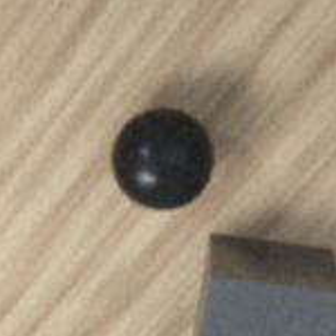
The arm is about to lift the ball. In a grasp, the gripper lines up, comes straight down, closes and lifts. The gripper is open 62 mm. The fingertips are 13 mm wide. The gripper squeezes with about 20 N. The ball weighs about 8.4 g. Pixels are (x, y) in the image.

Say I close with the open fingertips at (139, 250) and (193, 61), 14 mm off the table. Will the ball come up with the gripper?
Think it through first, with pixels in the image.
Way in: clear.
The fingers overlap it by 15 mm from their tips.
Width at the pads: 29 mm
Once gripped, the pads press on it head-on.
Weight: about 8.4 g
Center of mass: (162, 159), 1 mm horizontally from the middle of where it's gripped
The pads can hold that.
Answer: Yes
